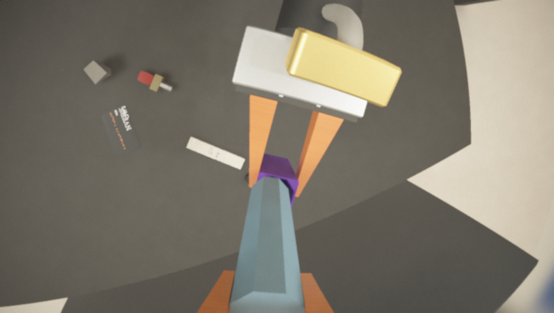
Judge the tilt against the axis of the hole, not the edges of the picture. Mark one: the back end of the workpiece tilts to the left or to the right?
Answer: left
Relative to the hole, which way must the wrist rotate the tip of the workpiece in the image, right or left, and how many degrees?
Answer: Left, 4 degrees
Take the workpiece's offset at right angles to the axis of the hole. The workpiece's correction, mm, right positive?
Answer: 4.6 mm
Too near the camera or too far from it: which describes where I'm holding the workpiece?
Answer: Too near the camera.
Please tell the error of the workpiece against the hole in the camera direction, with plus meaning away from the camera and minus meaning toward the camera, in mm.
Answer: -3.2 mm
